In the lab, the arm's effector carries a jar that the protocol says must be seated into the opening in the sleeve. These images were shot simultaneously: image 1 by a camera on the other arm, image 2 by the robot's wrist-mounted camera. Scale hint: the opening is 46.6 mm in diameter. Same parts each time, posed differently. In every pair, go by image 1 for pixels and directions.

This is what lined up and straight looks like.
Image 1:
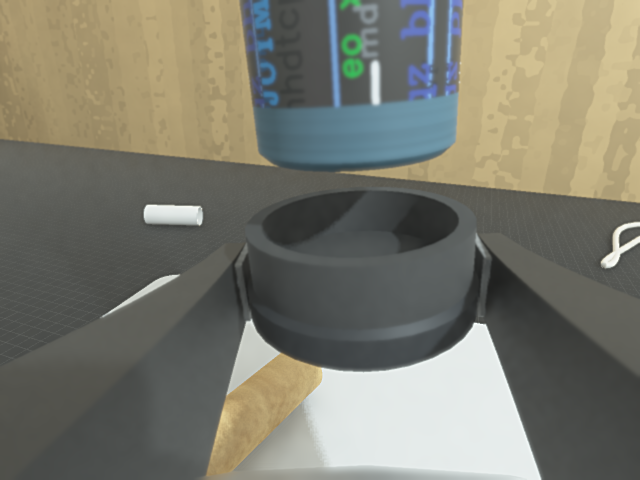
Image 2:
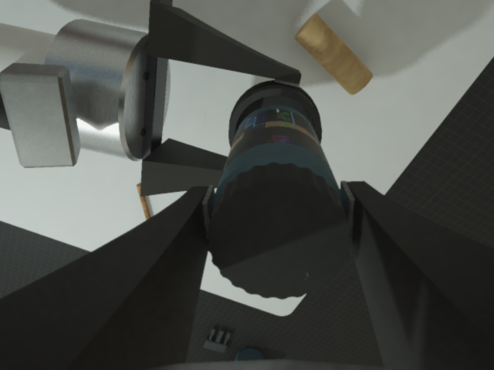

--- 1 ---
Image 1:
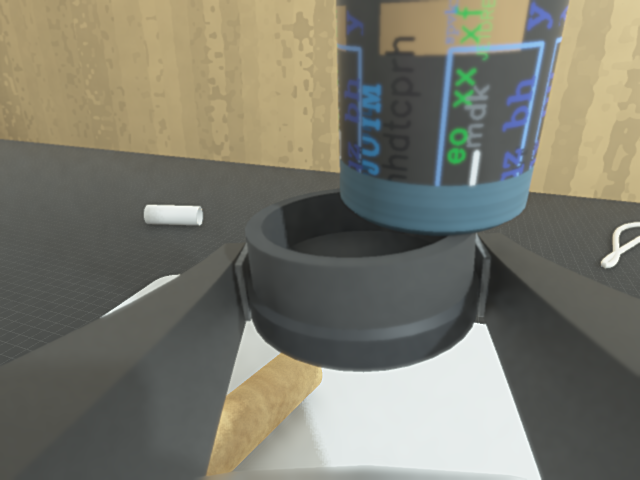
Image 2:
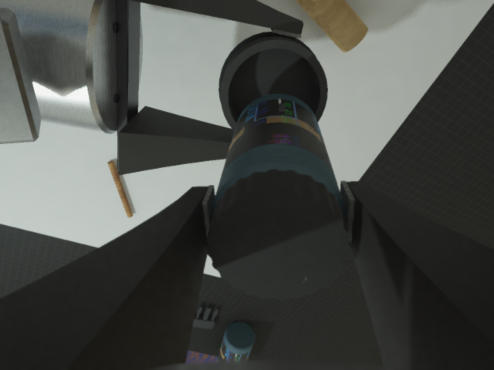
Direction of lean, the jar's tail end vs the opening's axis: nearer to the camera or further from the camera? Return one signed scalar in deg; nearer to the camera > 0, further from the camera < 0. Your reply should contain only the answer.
6
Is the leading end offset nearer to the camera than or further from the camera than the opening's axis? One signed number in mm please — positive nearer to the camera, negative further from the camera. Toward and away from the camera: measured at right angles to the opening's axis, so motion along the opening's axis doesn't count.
-7

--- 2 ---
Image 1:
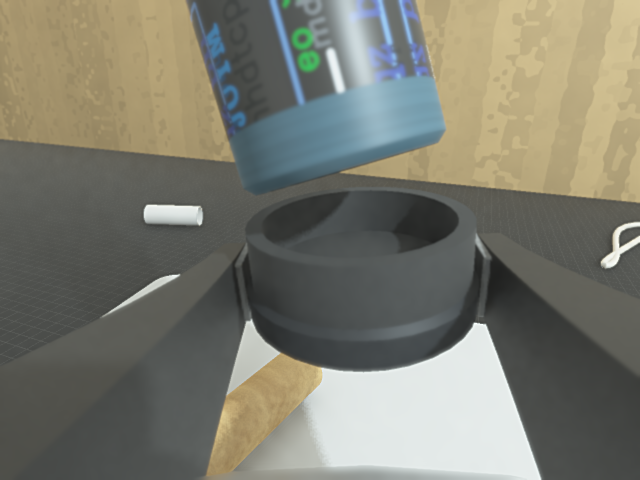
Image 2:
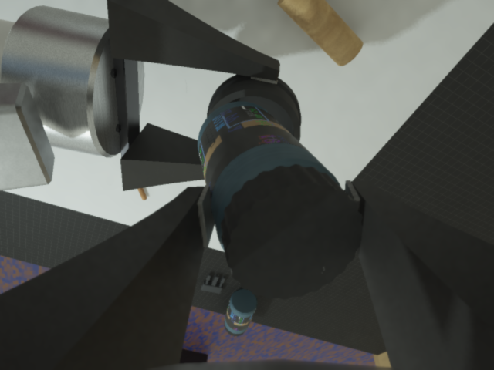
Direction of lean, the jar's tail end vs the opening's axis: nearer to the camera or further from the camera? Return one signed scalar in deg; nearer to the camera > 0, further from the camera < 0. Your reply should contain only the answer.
-13
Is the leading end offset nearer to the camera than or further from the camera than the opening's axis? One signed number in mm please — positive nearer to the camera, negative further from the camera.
7

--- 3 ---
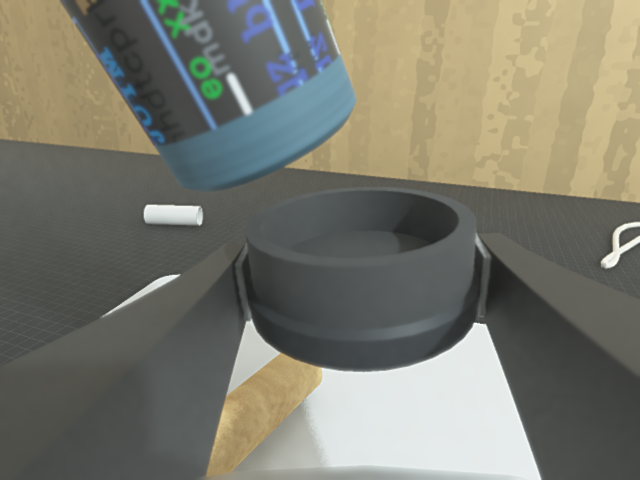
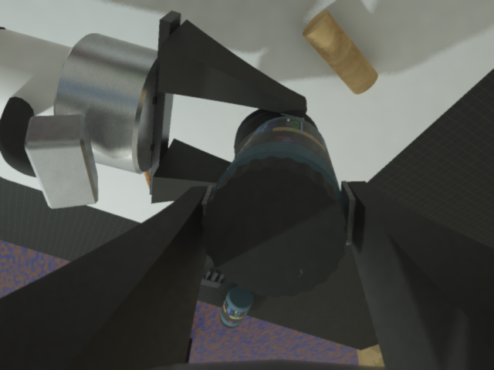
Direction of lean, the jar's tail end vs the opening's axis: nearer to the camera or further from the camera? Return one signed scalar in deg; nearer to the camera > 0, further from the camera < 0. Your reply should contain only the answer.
9
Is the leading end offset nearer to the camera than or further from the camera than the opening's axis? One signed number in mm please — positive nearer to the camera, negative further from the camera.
-1
